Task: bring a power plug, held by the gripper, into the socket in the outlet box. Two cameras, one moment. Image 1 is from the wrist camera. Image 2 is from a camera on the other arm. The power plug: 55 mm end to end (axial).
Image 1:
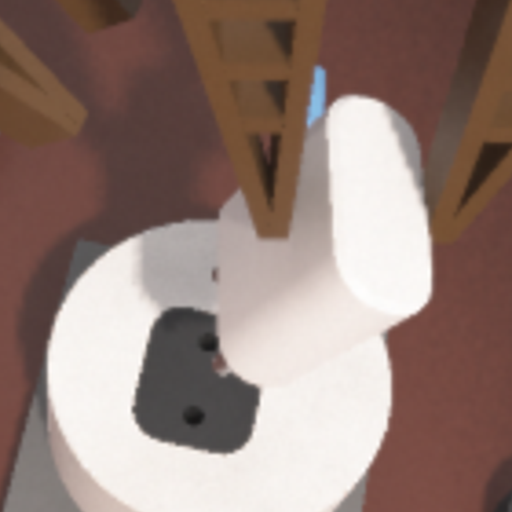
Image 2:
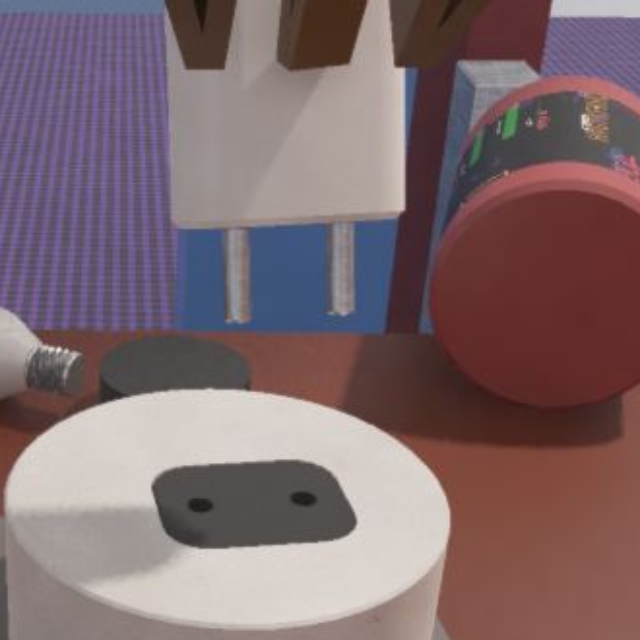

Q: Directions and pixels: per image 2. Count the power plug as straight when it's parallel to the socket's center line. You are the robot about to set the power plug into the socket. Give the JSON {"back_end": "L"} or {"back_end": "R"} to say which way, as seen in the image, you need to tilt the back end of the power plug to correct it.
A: {"back_end": "R"}
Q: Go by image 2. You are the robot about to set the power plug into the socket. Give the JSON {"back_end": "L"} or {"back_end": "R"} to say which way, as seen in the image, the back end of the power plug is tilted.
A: {"back_end": "L"}
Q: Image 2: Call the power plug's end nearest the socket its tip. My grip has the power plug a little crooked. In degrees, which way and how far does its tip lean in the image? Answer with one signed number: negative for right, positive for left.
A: -5°
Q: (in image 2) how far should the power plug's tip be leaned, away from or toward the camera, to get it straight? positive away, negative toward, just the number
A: +19°
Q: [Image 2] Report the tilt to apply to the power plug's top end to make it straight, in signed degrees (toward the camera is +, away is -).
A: +19°
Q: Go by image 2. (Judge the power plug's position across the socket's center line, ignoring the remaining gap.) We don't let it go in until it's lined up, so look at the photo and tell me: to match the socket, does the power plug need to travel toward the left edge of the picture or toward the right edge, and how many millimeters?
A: Toward the left edge, 3.9 mm
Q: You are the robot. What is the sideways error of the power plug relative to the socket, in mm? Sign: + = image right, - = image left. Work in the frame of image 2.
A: +3.9 mm
